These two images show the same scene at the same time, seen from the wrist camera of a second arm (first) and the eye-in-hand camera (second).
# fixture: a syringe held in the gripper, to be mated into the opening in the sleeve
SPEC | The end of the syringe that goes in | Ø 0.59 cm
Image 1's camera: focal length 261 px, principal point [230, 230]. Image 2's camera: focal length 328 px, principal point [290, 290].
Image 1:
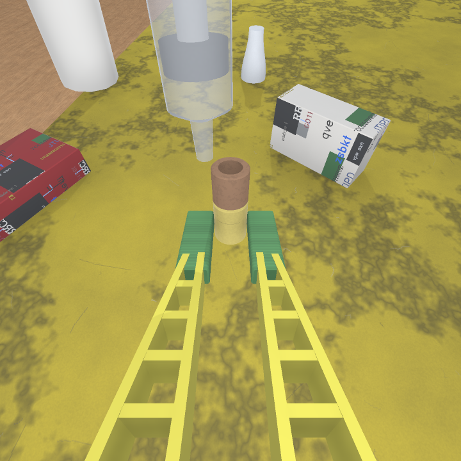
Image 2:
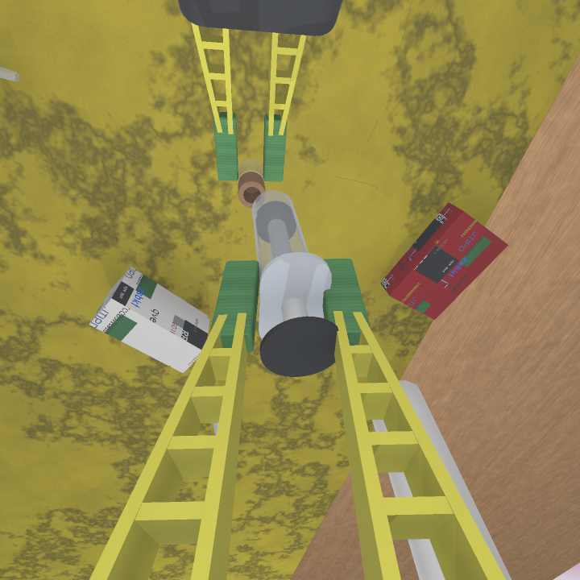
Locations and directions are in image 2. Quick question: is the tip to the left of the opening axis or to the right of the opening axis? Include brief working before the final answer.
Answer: Tip at [269, 194], opening at [252, 195]
Gap along the axis ≈ 5.0 mm
Pushed straight in, it lands at [268, 190]
Its miss has a component of 17.3 px to the right
Scale that way ≈ 2.26 px/mm
Offset = 17.3 / 2.26 = 7.7 mm
=> Right
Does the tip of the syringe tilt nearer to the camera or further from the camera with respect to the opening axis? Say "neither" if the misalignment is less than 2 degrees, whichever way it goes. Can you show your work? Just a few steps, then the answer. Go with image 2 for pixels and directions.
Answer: Tip at [269, 194]
50 mm back along its center line: [283, 261]
If it were straight, that would be at [281, 259]
The difference has a component of 2.6 px further from the camera
At about 2.65 px/mm, that's 2.6 / 2.65 = 1.0 mm
Its rear end leans asin(1.0 / 50) = 1° that way, so its tip points nearer to the camera
=> neither
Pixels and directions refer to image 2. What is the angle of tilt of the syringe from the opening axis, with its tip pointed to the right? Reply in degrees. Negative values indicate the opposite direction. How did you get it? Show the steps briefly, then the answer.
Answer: Tip at [269, 194]
50 mm back along its center line: [283, 261]
If it were straight, that would be at [281, 259]
The difference has a component of 2.4 px to the right
At about 3.18 px/mm, that's 2.4 / 3.18 = 0.8 mm
Its rear end leans asin(0.8 / 50) = 1° that way, so its tip points to the left
=> -1
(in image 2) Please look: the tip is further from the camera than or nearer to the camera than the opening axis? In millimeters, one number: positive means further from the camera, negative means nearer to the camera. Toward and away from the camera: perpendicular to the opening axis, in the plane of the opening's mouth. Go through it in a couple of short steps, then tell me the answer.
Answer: Image 2: tip at [269, 194], opening at [252, 195]
Image 1: tip at [205, 157], opening at [230, 167]
Let g be the gap along the axis, d the offset away from image 2's camera, and s the offset to the right in image 2
s ≈ 7.6 mm
In image 2 it looks 0.1 mm out along the axis: 0.39 g + 0.92 d - 0.06 s = 0.1
In image 1 it looks 2.7 mm out along the axis: 0.83 g + 0.56 d - 0.07 s = 2.7
Solving: g = 4.9 mm, d = -1.5 mm
=> -1.5
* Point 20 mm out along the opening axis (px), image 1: [230, 99]
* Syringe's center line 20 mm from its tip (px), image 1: [197, 81]
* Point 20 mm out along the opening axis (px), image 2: [253, 215]
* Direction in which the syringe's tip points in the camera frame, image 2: [-0.14, -0.64, 0.76]
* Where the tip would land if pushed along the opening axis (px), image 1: [206, 172]
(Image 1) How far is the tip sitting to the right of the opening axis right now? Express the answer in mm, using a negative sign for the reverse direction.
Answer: -7.5
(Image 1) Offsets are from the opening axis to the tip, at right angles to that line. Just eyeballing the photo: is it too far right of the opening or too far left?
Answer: It's too far left.
